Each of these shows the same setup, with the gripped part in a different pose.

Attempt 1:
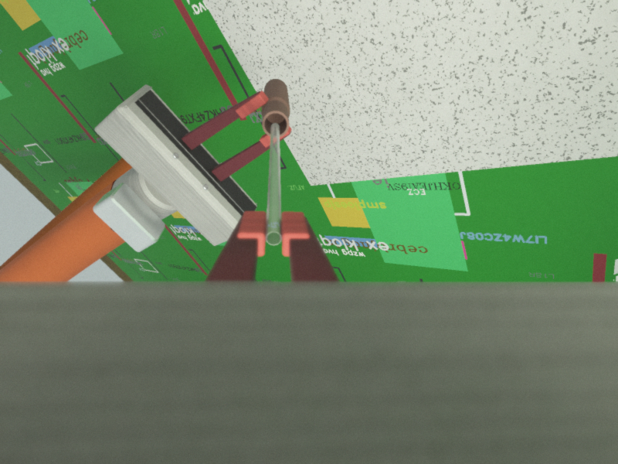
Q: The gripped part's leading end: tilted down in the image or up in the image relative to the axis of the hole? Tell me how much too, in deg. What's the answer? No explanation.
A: Down, 0.3°
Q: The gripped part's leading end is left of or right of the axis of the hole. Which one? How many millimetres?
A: 0 mm
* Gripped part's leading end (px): [275, 127]
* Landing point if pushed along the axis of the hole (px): [275, 123]

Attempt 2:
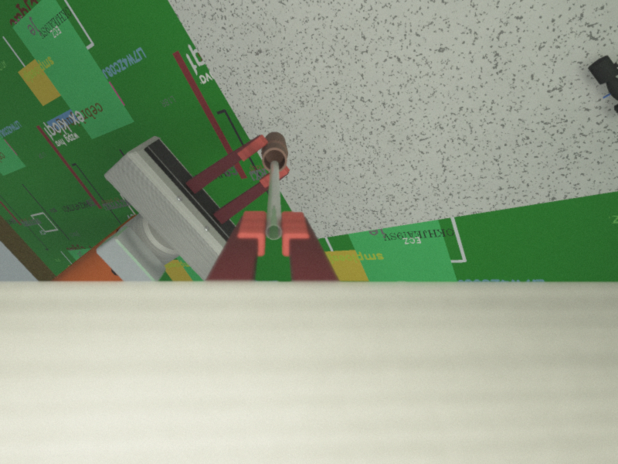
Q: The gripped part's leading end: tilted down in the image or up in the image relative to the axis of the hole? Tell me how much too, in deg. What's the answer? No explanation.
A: 0.0°
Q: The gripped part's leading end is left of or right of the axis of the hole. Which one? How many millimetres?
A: 0 mm
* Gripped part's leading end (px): [274, 164]
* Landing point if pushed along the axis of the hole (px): [274, 160]
